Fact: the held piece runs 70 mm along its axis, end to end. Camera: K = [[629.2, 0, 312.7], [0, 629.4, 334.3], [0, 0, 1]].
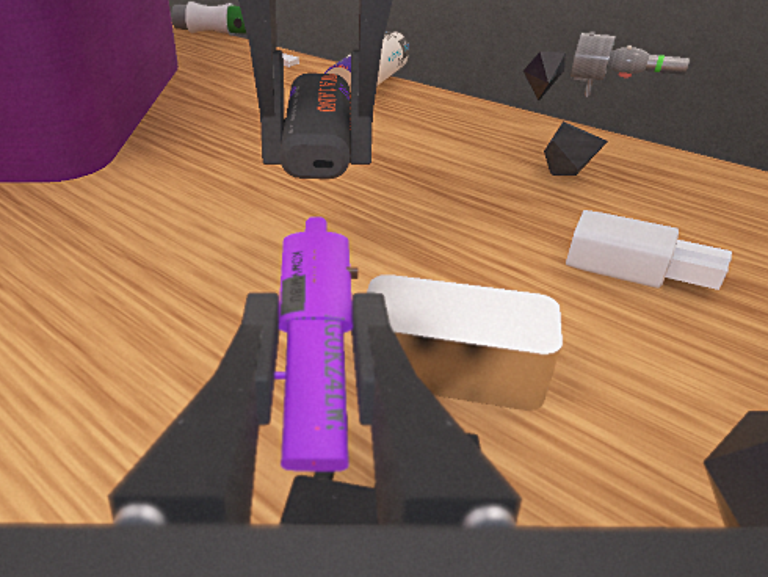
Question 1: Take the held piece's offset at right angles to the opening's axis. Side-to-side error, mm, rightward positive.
-0.9 mm
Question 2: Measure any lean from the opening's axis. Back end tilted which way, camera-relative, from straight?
Away from the camera.
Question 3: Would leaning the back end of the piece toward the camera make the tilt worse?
No
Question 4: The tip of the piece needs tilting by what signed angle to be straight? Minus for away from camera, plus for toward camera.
-2°
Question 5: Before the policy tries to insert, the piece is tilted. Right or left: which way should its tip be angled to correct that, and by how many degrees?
Right, 2 degrees
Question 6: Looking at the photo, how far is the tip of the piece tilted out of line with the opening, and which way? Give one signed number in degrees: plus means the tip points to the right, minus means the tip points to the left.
-2°
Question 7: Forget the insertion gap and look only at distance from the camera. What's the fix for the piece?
Move it away from the camera.
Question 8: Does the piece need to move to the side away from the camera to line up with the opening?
Yes
